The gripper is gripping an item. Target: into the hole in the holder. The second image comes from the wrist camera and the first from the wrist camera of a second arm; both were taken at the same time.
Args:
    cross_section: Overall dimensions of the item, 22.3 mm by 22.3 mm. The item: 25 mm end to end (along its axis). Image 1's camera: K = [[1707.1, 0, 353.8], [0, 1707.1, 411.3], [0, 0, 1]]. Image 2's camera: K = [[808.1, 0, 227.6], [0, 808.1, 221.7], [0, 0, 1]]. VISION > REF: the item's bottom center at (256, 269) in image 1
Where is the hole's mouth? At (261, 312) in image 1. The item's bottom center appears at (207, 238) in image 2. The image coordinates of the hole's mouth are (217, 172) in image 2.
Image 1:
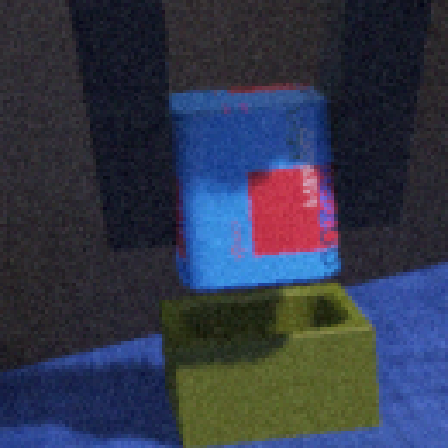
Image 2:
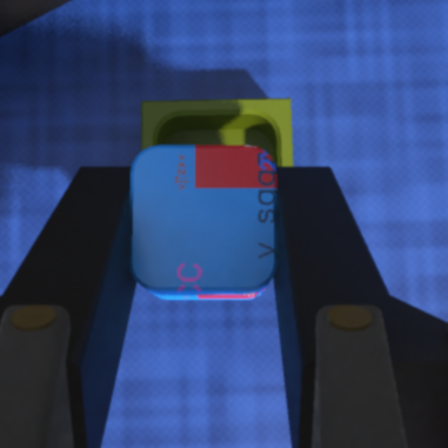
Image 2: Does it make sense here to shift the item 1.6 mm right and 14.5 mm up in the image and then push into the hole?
Yes. It's already straight, so go ahead.
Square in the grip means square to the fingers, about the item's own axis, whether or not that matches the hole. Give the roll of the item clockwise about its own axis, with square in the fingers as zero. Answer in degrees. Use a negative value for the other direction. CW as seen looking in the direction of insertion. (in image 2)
0
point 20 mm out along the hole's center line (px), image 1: (251, 185)
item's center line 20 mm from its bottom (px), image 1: (245, 131)
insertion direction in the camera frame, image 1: [0.06, 0.95, 0.31]
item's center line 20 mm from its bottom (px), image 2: (204, 221)
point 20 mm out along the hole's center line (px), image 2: (215, 147)
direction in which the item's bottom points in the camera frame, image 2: [0.00, 0.15, 0.99]
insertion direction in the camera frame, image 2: [0.00, 0.15, 0.99]
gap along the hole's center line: 10.3 mm
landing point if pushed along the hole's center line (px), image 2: (208, 245)
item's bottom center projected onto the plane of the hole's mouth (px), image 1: (261, 337)
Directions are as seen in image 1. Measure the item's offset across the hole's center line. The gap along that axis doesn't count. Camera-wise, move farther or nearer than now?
Farther
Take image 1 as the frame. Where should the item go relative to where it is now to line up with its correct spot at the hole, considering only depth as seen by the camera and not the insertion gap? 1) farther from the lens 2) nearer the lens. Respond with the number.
1
